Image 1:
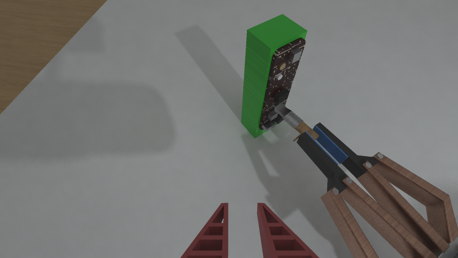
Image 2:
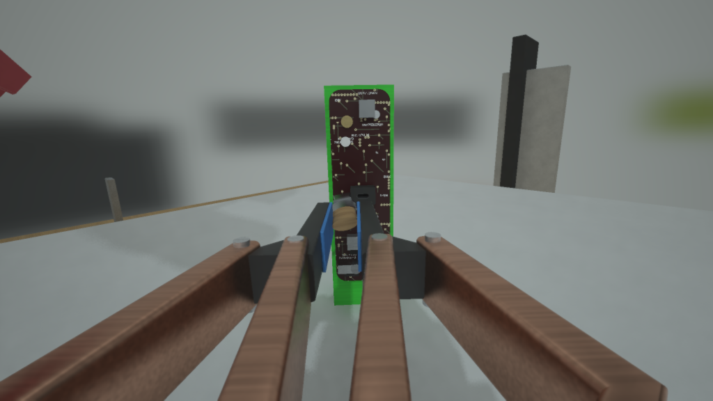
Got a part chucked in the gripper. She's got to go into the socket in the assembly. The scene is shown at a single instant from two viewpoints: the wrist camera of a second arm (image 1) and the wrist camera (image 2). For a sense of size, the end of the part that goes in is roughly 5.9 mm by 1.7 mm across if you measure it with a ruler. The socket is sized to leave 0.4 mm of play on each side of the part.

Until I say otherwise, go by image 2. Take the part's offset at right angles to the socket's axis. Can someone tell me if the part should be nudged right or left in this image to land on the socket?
It should be nudged right.

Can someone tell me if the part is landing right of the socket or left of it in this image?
It's landing left of it.

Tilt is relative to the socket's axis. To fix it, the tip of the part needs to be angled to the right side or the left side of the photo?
It needs to be angled to the right side.

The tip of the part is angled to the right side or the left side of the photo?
It is angled to the left side.

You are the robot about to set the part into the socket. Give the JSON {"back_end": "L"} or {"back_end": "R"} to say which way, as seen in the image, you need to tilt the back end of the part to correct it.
{"back_end": "L"}

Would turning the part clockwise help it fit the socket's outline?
Yes.

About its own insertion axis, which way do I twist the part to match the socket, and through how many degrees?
Clockwise, through 10 degrees.

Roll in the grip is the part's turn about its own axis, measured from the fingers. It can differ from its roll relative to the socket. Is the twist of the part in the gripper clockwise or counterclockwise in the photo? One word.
counterclockwise

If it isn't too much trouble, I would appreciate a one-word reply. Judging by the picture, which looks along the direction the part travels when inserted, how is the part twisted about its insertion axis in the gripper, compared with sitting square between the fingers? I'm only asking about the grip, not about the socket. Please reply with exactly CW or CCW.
CCW
